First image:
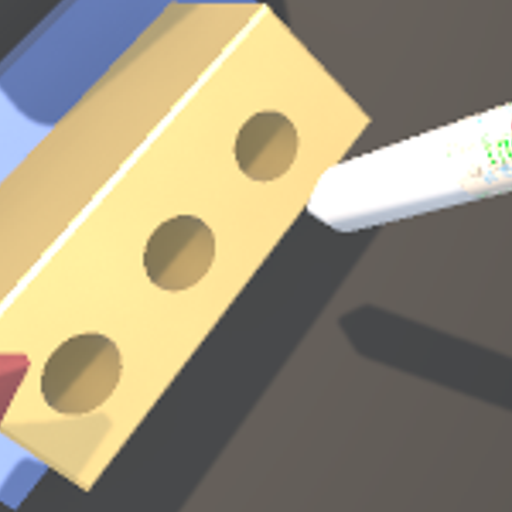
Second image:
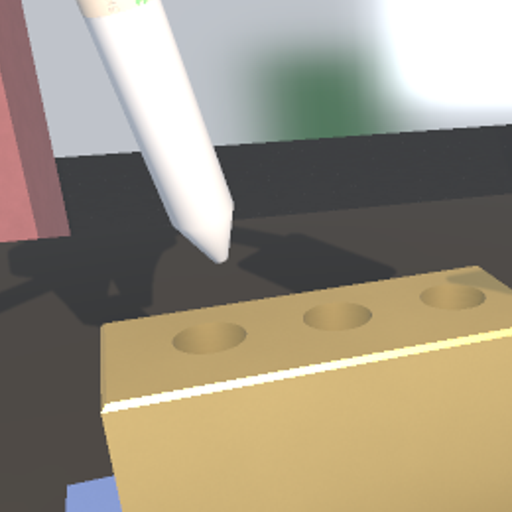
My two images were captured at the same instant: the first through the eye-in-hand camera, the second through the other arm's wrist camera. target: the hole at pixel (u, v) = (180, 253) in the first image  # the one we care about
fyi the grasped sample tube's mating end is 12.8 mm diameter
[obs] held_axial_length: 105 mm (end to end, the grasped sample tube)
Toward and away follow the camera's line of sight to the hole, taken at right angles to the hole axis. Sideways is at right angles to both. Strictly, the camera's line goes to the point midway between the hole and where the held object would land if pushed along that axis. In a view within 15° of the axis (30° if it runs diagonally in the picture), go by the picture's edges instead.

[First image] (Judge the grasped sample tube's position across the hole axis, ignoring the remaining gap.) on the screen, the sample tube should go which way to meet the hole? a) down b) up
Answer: a
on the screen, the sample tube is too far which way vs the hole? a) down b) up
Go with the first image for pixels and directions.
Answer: b
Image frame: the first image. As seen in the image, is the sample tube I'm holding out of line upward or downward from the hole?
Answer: upward
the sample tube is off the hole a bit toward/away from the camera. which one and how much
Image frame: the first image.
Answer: away, 17 mm
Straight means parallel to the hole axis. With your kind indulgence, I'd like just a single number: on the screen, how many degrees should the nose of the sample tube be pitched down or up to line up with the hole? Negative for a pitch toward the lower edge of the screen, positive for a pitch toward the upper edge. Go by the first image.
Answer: +16.6°
